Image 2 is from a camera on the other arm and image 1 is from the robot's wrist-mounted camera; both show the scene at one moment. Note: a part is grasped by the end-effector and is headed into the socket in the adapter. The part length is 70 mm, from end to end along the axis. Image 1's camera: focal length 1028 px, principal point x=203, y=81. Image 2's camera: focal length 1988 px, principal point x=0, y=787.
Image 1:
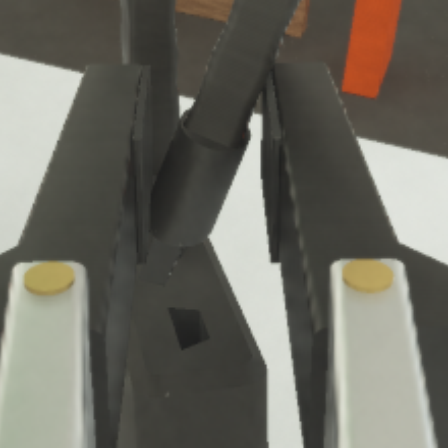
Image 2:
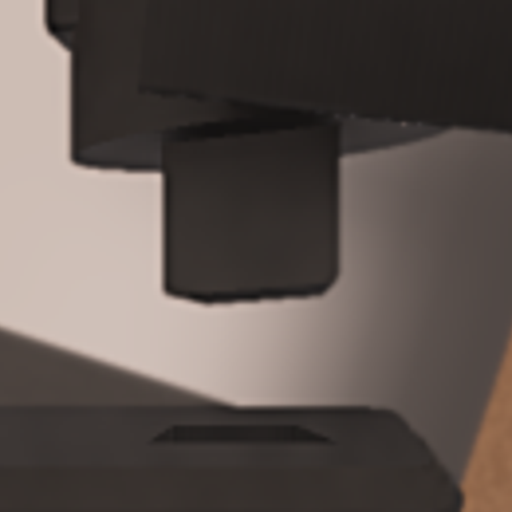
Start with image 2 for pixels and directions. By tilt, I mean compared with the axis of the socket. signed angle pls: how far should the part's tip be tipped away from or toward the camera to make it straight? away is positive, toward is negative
+23°
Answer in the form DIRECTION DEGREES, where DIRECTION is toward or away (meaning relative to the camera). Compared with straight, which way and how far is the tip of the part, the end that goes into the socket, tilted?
toward 23
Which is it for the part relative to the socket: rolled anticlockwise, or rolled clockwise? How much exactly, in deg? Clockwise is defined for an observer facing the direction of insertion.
clockwise, 21°
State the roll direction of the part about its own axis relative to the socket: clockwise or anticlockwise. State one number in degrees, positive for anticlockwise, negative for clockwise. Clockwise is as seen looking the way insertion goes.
-21
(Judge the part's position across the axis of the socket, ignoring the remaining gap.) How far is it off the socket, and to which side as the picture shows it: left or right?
1 mm to the right
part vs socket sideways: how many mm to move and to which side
1 mm, left
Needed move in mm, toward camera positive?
-4 mm
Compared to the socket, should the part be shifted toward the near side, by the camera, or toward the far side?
Toward the far side, 4 mm.
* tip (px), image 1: x=157, y=271
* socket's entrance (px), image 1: x=189, y=326
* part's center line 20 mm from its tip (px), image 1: x=207, y=149
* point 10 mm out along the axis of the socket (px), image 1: x=187, y=266
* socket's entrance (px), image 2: x=238, y=433
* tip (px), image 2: x=257, y=295
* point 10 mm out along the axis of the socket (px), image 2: x=246, y=277
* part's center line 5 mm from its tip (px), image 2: x=257, y=213
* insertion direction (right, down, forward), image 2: [0.00, 0.91, 0.42]
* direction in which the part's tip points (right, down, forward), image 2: [0.00, 1.00, 0.03]
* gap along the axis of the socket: 10 mm
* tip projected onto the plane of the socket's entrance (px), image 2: x=248, y=452
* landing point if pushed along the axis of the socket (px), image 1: x=160, y=330
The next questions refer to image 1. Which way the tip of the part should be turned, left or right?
It should be turned to the right.
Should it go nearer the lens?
No
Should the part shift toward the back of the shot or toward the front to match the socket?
Toward the back
